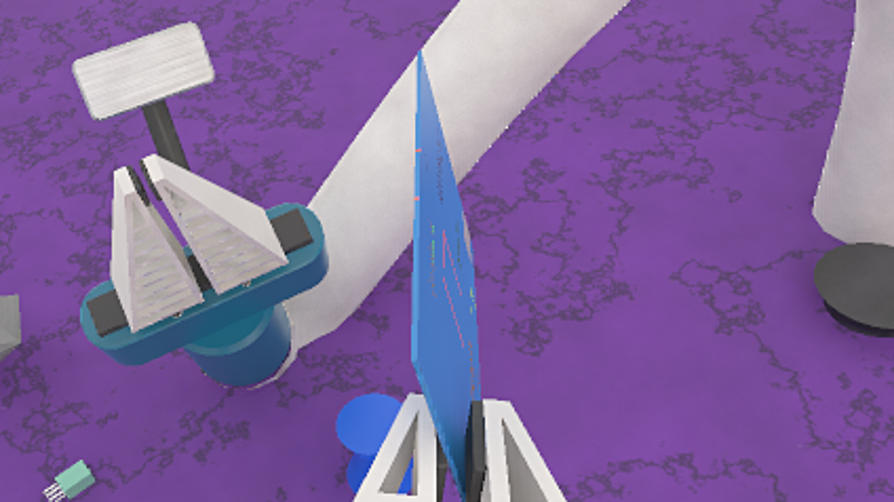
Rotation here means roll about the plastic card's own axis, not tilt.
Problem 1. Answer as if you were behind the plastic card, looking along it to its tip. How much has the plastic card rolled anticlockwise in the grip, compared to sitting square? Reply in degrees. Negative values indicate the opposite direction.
+18
